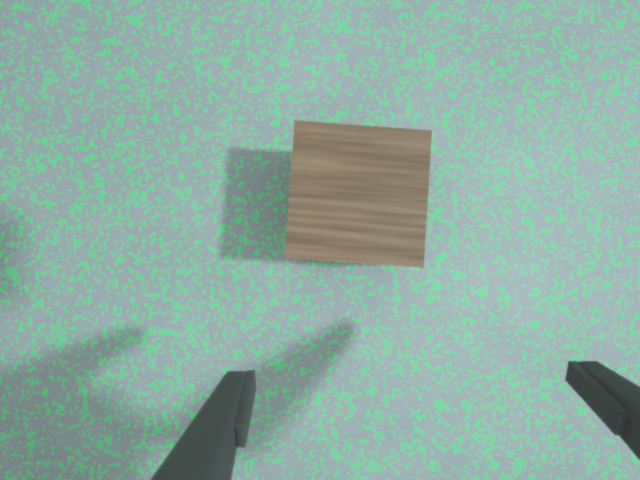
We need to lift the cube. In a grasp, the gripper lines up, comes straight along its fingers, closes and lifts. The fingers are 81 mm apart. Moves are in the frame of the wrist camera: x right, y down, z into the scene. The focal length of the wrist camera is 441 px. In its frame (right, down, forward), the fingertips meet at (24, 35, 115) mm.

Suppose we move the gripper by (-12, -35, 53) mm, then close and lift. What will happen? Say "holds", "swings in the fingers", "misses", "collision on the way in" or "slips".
holds
